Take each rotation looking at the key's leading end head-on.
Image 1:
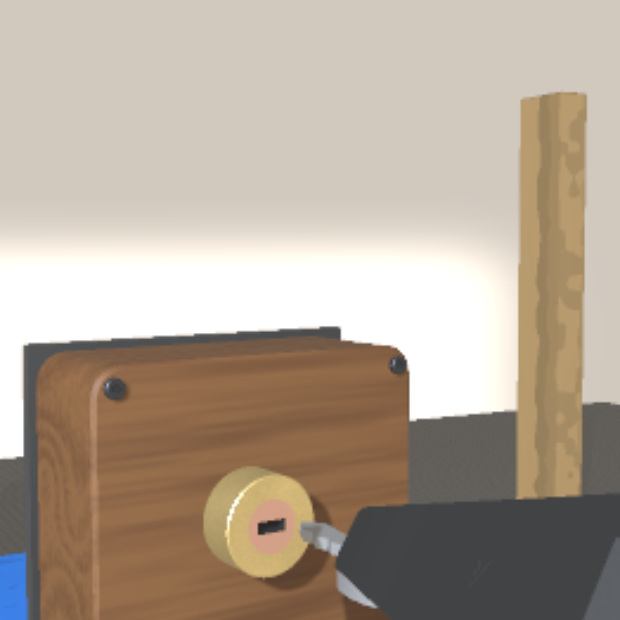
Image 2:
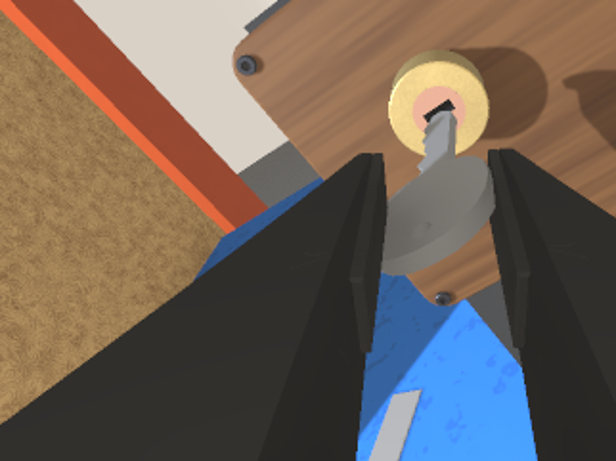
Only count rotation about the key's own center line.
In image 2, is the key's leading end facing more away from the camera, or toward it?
Away
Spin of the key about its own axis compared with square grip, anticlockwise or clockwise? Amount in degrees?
31° clockwise
